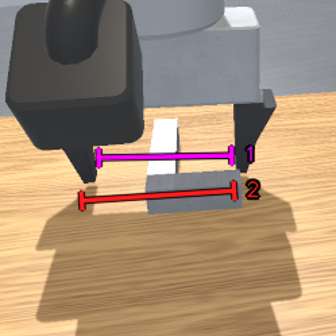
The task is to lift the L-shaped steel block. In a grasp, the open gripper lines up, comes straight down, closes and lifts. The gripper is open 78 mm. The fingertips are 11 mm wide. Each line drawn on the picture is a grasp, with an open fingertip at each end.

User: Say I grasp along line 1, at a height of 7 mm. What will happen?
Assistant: It's held firmly, and lifts cleanly.
